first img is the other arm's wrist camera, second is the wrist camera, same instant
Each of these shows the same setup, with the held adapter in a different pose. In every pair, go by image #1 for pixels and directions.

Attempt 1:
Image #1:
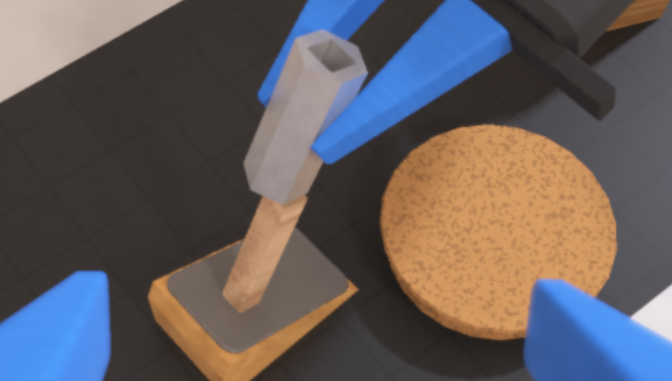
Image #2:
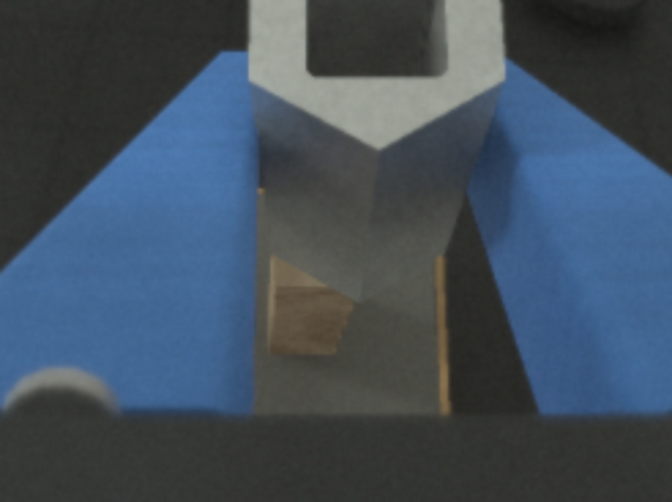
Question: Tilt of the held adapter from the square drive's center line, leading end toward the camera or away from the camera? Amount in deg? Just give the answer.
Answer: away, 3 deg
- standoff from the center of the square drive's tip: 3.5 mm

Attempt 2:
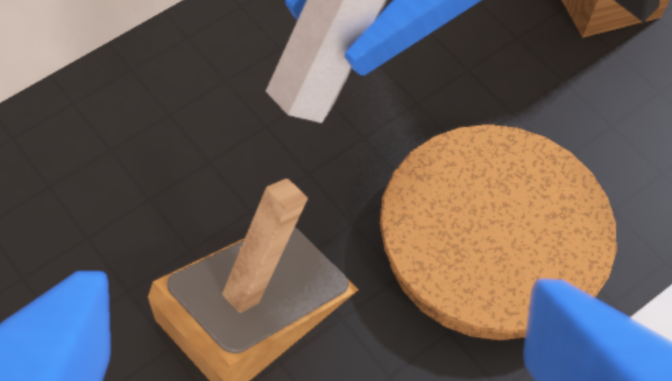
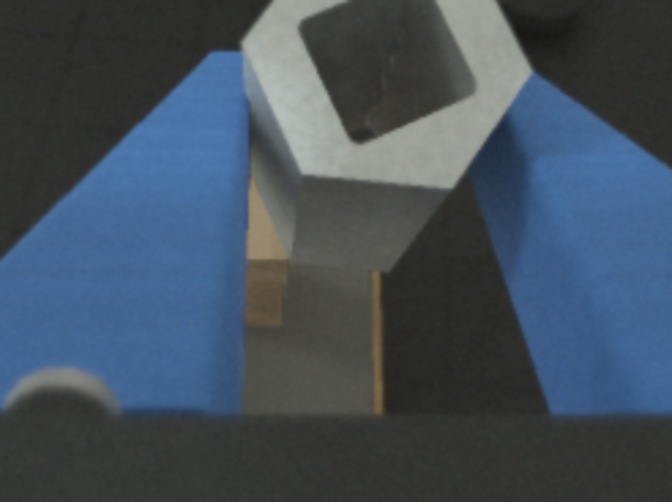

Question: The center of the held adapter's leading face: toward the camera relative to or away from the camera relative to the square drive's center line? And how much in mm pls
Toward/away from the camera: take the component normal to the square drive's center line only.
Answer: away, 7.3 mm

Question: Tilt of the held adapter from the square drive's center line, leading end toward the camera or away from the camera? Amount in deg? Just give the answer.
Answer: toward, 4 deg
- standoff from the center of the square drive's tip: 26.7 mm

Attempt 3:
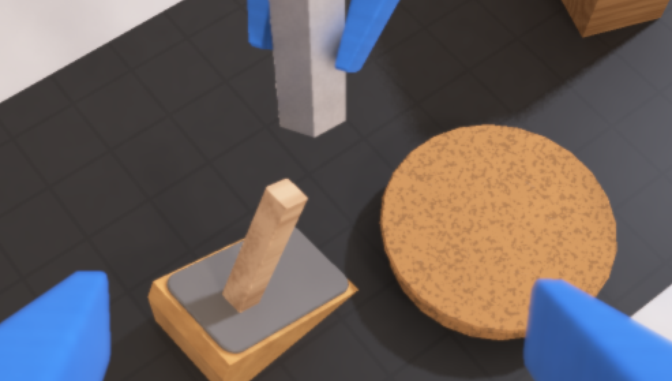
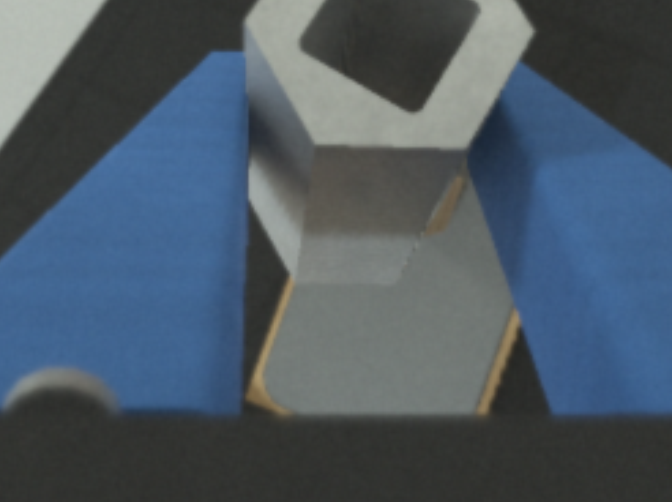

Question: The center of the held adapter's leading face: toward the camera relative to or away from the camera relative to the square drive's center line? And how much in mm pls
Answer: away, 0.1 mm

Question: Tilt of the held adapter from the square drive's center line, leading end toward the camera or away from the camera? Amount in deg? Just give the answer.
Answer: away, 14 deg
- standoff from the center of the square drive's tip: 29.9 mm

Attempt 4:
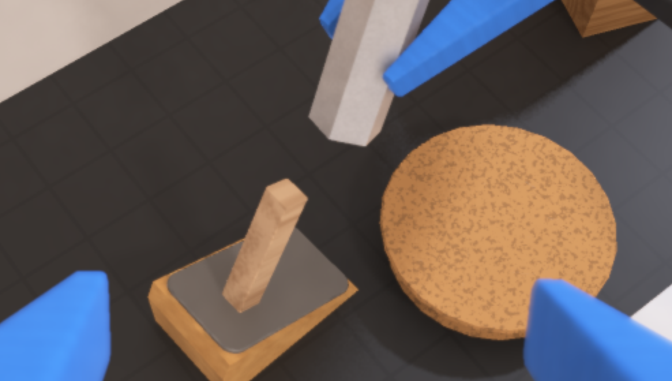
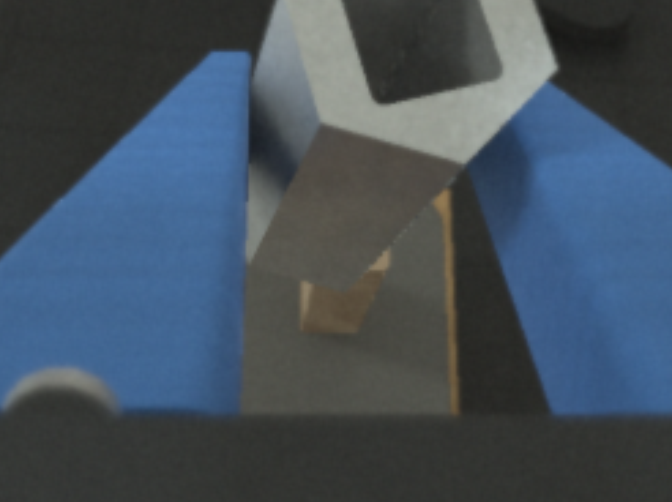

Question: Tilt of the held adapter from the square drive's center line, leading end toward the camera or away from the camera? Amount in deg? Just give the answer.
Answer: toward, 3 deg
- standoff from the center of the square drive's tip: 30.1 mm
